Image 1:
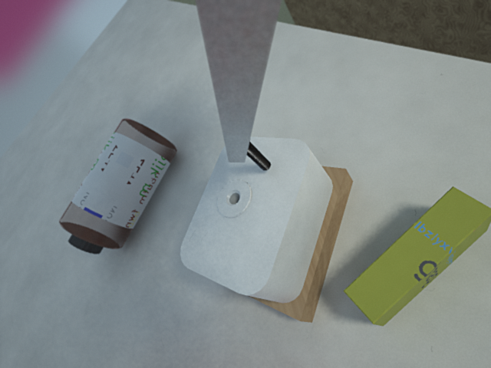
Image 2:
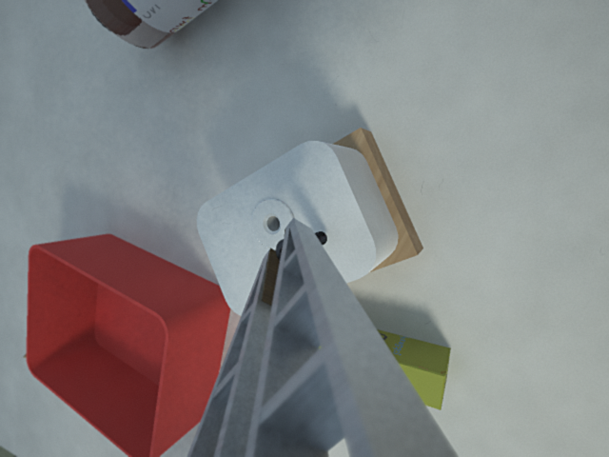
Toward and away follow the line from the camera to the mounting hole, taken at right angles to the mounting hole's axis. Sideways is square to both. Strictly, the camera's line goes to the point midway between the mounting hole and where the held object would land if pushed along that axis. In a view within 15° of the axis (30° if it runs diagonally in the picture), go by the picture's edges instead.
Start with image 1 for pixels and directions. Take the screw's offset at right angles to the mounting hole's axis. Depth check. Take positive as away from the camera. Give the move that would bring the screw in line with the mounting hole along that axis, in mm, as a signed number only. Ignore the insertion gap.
+6

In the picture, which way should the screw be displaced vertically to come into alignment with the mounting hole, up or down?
Down
